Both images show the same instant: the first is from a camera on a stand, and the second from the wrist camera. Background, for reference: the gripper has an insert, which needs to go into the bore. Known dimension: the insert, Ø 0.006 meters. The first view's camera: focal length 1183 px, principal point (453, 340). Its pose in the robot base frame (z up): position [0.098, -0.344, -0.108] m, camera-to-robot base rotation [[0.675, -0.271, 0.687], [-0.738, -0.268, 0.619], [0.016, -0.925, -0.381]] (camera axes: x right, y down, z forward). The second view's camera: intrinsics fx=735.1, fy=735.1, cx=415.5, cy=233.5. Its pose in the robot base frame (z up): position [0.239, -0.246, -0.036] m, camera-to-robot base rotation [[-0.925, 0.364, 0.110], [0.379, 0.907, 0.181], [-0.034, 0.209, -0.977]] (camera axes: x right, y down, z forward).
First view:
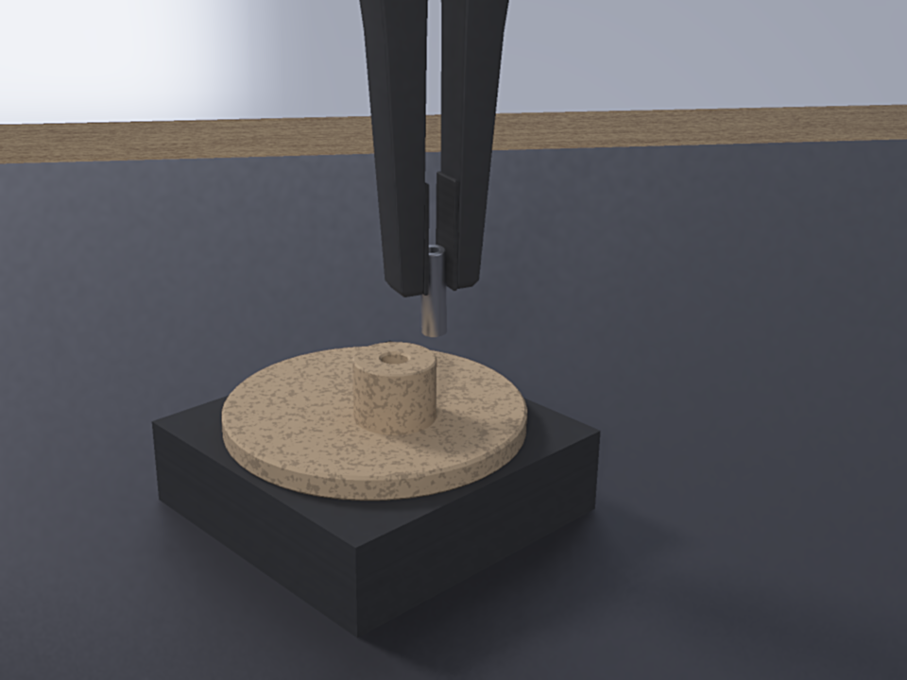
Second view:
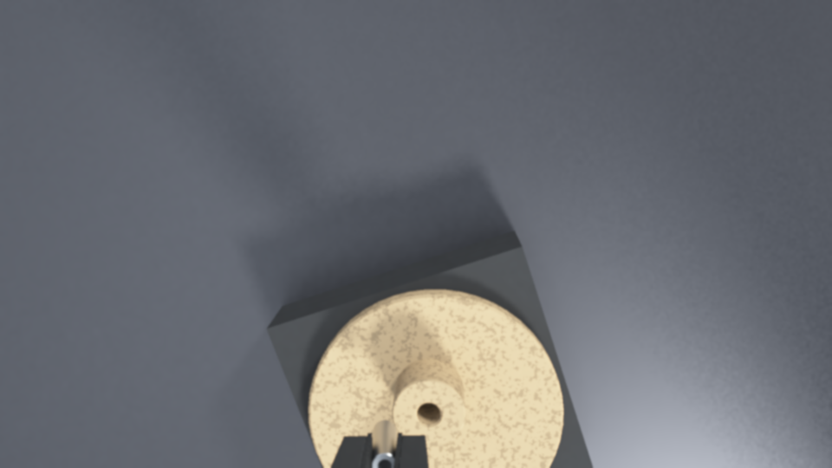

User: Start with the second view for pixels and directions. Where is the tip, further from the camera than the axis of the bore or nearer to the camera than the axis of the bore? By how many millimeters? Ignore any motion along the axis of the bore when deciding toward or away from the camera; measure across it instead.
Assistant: 4.1 mm further
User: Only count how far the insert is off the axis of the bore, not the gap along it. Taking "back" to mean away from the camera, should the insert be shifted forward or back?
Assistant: forward
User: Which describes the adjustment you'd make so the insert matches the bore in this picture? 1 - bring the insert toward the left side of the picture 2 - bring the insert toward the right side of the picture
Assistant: 2
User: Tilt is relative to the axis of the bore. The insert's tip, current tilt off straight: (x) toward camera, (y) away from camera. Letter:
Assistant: y
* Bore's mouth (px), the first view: (394, 357)
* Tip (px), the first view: (434, 331)
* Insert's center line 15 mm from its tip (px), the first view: (432, 273)
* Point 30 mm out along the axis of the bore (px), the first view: (394, 233)
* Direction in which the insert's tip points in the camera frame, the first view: [0.02, 0.88, 0.48]
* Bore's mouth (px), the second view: (428, 414)
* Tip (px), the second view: (384, 431)
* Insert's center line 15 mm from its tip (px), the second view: (384, 455)
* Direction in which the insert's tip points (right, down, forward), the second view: [-0.04, -0.12, 0.99]
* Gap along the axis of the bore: 3.7 mm
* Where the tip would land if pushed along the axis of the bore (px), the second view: (385, 424)
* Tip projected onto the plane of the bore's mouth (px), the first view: (434, 345)
